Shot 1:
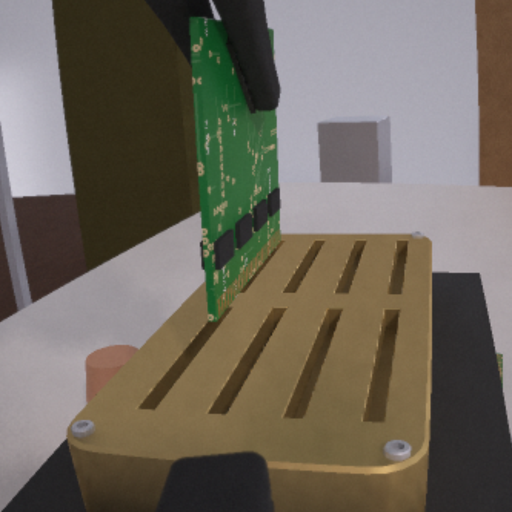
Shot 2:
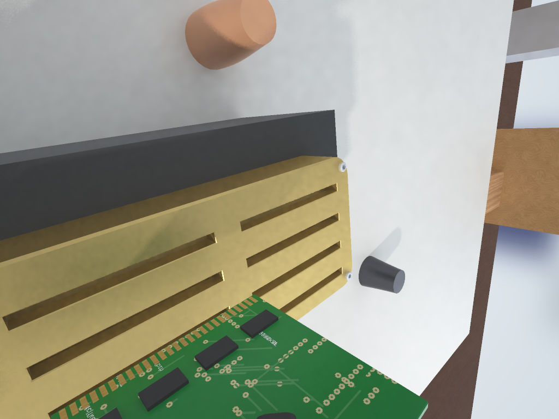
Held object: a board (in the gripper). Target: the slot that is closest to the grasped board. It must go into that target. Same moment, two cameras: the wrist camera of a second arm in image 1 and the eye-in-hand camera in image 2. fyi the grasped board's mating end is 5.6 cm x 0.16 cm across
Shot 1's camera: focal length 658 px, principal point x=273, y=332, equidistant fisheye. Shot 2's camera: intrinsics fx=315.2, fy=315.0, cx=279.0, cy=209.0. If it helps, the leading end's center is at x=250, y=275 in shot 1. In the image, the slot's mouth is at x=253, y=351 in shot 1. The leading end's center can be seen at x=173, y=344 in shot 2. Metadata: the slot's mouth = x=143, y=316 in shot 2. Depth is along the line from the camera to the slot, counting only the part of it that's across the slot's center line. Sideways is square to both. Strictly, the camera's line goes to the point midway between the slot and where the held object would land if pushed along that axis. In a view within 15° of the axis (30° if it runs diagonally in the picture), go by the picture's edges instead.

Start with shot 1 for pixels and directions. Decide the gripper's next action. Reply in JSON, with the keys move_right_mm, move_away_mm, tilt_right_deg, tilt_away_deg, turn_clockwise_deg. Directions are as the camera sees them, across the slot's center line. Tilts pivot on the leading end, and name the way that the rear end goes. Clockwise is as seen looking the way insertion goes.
{"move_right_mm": -1.0, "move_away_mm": -0.7, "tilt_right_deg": -2, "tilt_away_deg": 1, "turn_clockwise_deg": 0}
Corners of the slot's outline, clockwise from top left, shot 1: x=273, y=306, x=286, y=306, x=225, y=413, x=207, y=412
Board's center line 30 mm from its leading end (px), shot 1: x=244, y=143
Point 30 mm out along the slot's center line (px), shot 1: x=242, y=227
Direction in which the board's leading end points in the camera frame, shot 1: [0.03, 0.92, 0.40]
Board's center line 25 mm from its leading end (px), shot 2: x=225, y=402
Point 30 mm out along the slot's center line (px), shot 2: x=189, y=366
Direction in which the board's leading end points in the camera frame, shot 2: [-0.68, -0.19, 0.71]
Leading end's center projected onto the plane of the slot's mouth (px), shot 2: x=147, y=316
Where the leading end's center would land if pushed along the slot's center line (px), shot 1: x=257, y=349
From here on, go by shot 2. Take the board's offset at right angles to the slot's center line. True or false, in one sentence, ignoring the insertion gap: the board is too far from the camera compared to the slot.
True, it is too far from the camera.
